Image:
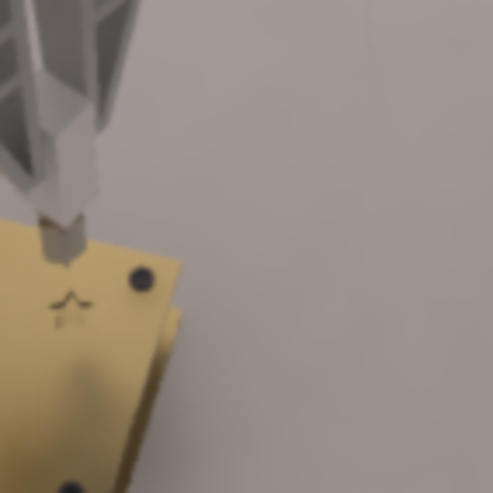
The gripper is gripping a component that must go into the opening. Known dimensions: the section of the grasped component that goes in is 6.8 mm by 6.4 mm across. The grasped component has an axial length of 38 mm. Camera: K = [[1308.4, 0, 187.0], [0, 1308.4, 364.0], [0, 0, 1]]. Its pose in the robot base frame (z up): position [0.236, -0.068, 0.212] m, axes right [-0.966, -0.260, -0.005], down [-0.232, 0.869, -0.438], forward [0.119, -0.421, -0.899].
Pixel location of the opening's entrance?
(71, 311)
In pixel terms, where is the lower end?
(64, 256)
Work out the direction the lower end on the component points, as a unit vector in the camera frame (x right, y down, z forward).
[-0.02, 0.45, 0.89]
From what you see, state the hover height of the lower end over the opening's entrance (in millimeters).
20 mm
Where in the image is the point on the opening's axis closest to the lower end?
(60, 251)
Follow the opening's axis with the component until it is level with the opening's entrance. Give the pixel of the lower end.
(75, 316)
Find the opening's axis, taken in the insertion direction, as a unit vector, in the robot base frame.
[0.00, 0.00, -1.00]
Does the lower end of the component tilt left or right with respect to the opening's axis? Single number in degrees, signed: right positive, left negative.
-2
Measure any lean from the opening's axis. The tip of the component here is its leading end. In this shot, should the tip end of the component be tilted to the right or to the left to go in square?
It should be tilted to the right.
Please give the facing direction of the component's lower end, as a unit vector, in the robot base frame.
[0.03, 0.02, -1.00]
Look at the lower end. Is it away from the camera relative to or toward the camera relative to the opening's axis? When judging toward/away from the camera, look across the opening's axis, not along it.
Toward
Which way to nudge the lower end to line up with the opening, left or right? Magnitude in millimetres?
0 mm
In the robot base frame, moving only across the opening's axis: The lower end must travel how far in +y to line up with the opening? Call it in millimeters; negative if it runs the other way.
-1
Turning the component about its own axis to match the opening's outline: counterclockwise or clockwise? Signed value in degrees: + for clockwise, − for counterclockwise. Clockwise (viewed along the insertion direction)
-22
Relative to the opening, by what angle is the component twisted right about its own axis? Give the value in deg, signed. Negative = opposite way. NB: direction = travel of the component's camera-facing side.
-22
